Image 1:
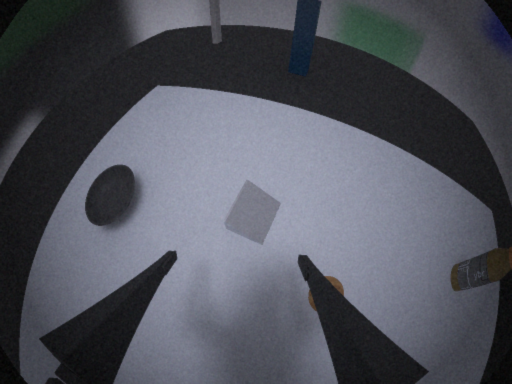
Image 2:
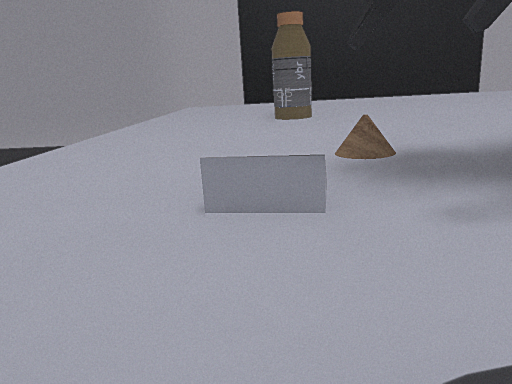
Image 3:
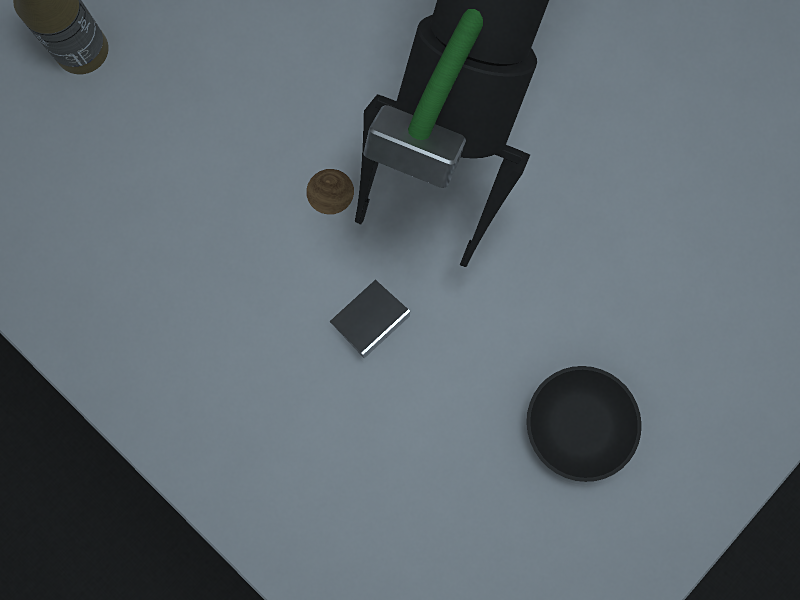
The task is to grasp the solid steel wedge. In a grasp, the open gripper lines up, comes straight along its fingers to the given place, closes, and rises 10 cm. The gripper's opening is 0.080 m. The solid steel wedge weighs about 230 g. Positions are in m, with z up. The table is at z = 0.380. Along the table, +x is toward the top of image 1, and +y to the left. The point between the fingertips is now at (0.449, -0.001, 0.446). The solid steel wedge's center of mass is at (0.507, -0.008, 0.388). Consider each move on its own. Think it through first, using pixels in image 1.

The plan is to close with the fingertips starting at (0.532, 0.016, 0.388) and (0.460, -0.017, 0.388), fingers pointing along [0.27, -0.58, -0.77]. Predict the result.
Open fingertips: (227, 190) and (257, 257)
Their height above the table: 0.008 m
Way in: clear.
The fingers overlap it by 0.023 m from their tips.
They meet a corner or a slope.
That's too steep for friction to hold.
Answer: It slips out as the fingers close.

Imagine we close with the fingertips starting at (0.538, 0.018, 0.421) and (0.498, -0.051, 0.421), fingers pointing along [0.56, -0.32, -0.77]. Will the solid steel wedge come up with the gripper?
Open fingertips: (222, 168) and (298, 207)
Their height above the table: 0.041 m
Way in: clear.
Between the pads: nothing. They close 0.020 m short of it.
Answer: No
